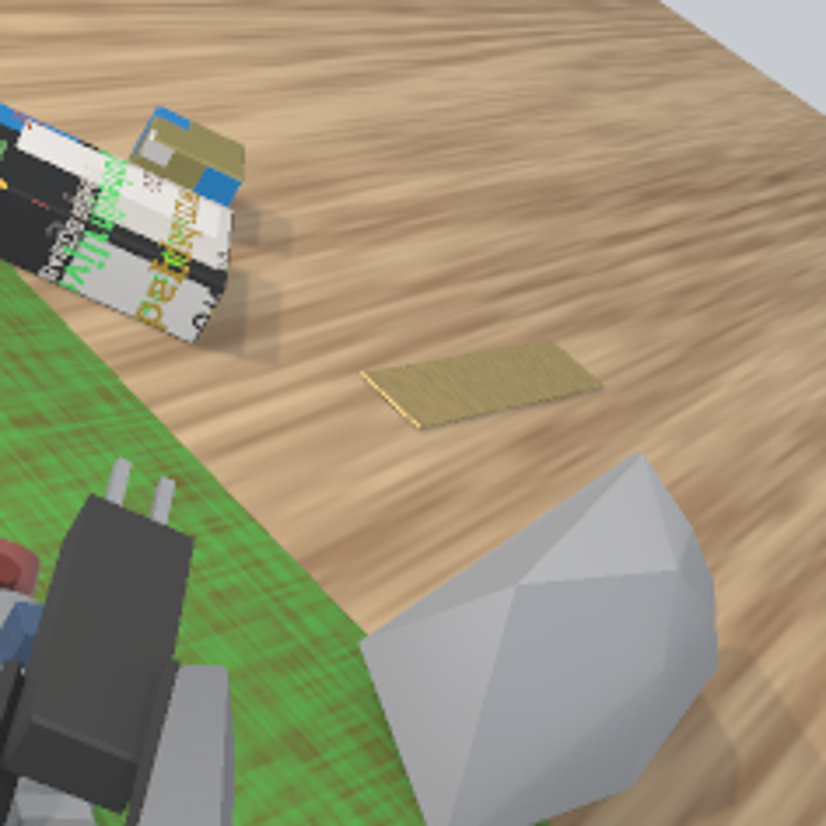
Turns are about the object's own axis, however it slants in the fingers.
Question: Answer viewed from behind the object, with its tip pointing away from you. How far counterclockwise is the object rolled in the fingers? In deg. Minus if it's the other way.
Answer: -30
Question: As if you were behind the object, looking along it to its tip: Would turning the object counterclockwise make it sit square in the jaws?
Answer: yes
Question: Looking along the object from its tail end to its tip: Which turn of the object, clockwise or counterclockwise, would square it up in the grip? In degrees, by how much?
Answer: 30° counterclockwise
